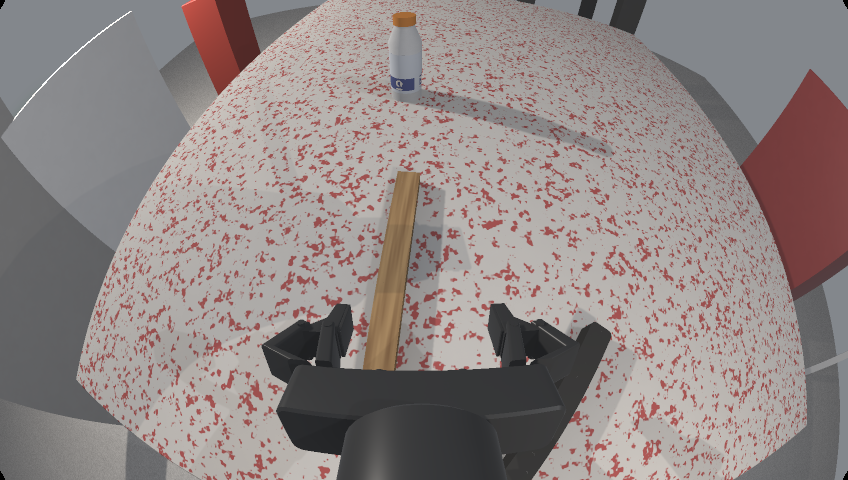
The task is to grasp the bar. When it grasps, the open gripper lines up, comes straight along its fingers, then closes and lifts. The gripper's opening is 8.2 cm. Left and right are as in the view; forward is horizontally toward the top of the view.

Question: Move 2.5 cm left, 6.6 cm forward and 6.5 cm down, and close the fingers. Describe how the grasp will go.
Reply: It's held firmly, and lifts cleanly.

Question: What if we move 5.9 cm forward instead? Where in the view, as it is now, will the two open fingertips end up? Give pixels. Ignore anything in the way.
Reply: (361, 233) and (480, 233)

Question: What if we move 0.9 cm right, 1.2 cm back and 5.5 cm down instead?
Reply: (378, 351) and (486, 349)

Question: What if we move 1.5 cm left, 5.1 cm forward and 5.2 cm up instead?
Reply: (316, 195) and (470, 193)

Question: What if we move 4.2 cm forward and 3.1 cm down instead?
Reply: (365, 274) and (475, 274)
